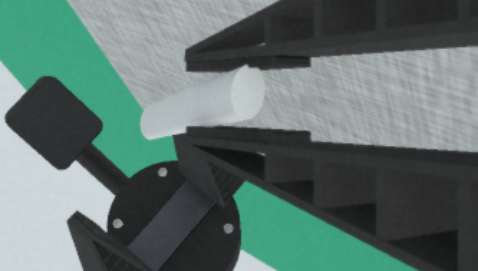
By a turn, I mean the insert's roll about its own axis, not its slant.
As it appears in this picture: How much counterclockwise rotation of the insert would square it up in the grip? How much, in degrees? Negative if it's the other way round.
+11

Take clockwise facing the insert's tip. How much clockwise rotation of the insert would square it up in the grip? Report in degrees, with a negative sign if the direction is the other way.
+11
